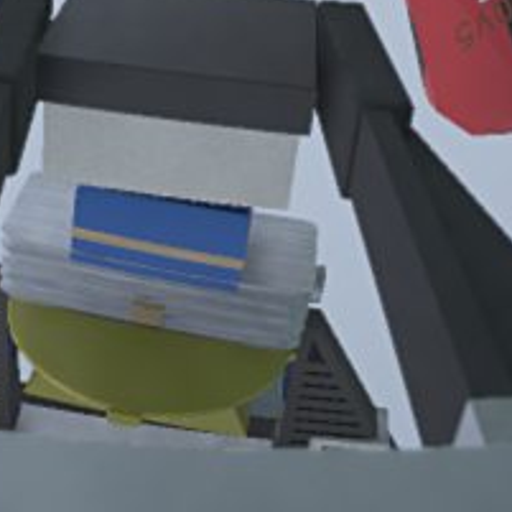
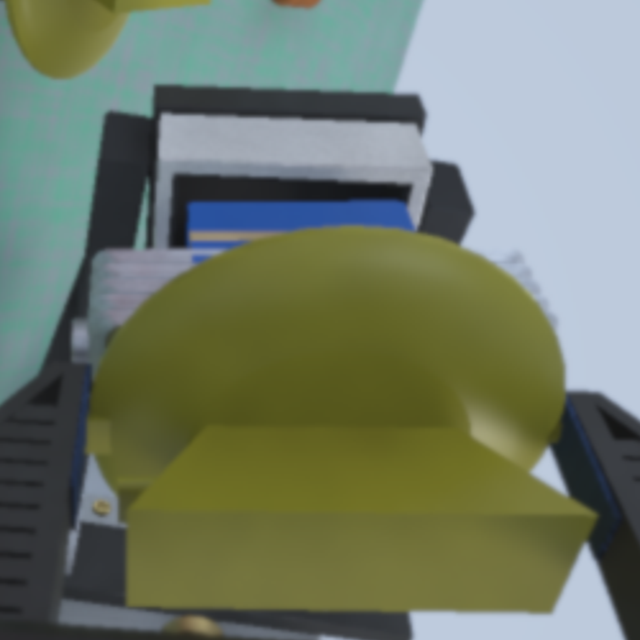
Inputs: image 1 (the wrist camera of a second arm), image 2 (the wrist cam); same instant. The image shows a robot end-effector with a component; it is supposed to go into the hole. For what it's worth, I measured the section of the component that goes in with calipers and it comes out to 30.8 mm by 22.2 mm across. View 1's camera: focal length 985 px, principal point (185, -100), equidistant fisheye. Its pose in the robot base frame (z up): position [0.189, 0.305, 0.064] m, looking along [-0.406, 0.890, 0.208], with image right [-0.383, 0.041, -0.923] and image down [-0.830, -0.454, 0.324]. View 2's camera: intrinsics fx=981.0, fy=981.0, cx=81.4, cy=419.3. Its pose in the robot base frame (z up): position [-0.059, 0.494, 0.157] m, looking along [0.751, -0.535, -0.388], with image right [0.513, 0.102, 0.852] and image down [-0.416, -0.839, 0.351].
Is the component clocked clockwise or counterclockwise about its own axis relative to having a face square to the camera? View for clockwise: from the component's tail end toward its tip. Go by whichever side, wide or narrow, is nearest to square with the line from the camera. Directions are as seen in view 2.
Clockwise
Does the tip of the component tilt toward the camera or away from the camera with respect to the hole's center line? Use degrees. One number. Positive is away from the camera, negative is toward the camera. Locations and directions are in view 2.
-1
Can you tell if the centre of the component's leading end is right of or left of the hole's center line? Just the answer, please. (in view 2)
Right
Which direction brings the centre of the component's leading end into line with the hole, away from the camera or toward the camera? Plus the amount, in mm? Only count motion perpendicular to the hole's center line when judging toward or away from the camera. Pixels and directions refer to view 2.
Away, 2 mm
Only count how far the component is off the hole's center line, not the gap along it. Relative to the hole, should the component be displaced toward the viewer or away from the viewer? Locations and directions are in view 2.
Away from the viewer
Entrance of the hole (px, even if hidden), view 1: (175, 146)
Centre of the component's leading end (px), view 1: (173, 168)
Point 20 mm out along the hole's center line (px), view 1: (167, 236)
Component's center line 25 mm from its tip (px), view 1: (158, 272)
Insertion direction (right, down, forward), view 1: [0.08, -0.95, -0.31]
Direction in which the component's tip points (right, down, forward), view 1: [0.12, -0.94, -0.31]
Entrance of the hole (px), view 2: (280, 255)
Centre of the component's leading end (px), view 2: (286, 263)
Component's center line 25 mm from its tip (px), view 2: (307, 365)
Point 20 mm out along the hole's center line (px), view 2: (288, 330)
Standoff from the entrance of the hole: 6 mm
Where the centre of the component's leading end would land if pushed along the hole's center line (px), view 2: (283, 242)
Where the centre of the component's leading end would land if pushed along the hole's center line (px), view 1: (176, 139)
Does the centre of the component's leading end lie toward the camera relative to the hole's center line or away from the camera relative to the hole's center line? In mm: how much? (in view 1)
Away, 2 mm
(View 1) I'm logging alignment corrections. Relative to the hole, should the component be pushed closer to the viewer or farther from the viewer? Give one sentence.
It should be pushed closer to the viewer.
